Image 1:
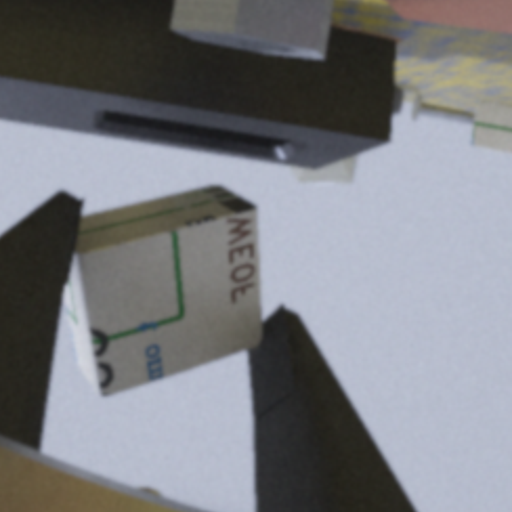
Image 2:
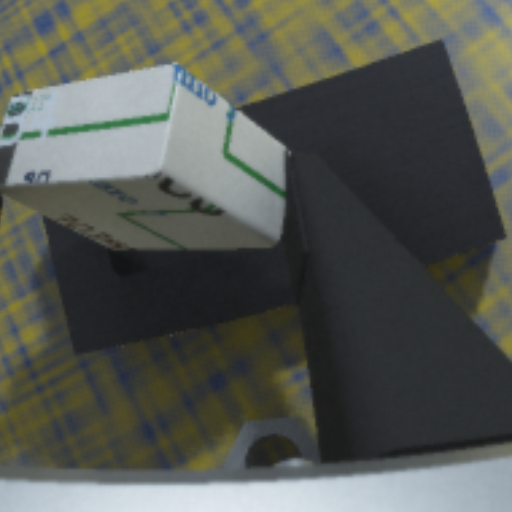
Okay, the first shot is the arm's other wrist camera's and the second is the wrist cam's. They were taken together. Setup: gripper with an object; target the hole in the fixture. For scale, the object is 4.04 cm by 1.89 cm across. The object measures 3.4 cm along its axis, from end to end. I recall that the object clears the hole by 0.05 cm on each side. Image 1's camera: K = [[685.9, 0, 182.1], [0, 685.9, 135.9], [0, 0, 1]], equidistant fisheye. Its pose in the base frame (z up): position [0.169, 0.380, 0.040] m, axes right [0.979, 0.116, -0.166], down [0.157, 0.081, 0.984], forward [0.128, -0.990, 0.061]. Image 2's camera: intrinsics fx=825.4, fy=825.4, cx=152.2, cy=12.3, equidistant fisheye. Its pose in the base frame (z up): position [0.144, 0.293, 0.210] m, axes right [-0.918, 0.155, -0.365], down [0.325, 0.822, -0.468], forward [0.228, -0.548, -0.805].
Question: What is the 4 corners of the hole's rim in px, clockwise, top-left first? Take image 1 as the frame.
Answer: (104, 111), (303, 144), (276, 157), (100, 129)

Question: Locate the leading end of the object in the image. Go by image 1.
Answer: (155, 214)

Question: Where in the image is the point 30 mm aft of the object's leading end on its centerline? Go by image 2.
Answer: (91, 139)

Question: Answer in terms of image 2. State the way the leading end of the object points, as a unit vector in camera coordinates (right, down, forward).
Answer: [0.62, 0.50, 0.61]

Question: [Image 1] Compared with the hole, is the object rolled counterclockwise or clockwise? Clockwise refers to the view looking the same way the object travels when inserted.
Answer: clockwise

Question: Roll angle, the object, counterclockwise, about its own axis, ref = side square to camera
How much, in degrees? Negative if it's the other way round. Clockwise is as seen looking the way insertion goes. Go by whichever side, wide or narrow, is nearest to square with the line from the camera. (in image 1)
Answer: -21

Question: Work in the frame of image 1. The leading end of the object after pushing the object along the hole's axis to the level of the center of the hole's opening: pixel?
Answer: (166, 131)

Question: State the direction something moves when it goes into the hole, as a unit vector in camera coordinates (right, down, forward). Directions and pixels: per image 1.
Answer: [0.13, -0.97, 0.19]

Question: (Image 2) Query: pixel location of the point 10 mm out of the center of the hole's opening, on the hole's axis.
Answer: (174, 210)

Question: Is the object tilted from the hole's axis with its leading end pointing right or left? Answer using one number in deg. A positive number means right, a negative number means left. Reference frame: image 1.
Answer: -12

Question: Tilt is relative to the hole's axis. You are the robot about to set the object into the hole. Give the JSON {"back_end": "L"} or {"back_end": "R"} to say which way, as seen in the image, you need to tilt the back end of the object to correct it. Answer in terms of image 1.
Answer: {"back_end": "L"}

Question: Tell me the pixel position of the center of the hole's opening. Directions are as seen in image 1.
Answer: (197, 136)

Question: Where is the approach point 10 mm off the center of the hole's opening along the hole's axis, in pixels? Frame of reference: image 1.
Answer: (191, 182)

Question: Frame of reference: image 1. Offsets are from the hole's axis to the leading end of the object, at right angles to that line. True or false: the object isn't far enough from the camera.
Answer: True

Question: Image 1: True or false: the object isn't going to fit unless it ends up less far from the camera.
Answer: False

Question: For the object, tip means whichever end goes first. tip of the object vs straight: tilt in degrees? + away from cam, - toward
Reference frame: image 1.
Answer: -27°

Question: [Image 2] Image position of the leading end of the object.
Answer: (196, 203)

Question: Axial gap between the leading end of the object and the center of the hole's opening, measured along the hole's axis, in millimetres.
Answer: 18 mm

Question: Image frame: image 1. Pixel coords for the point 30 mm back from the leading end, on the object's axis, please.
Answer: (167, 336)

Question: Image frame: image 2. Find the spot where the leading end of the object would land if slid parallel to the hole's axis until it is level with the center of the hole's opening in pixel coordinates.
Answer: (219, 205)

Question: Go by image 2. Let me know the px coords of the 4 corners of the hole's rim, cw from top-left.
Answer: (90, 192), (267, 139), (293, 230), (111, 279)

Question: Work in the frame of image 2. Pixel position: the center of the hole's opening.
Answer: (188, 211)

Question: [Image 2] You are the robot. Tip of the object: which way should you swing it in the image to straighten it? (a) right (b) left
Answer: b

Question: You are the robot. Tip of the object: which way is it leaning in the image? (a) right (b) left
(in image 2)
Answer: a
